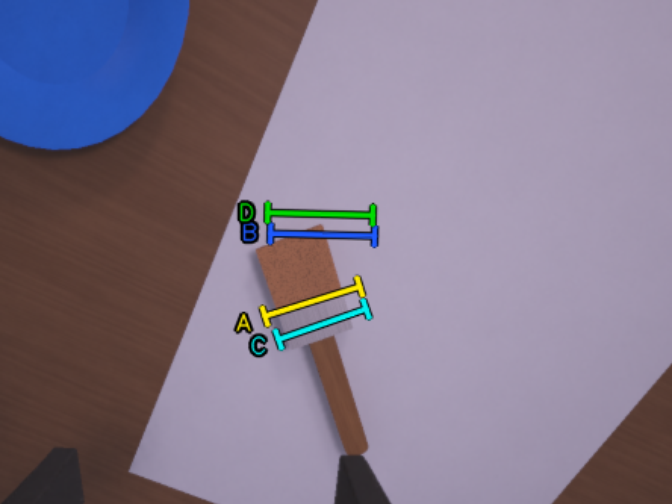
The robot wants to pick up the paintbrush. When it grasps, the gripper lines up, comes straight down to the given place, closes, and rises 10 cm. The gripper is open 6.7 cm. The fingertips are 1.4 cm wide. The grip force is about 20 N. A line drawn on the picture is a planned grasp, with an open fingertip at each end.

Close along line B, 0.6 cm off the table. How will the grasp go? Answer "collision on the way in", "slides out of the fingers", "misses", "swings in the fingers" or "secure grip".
collision on the way in
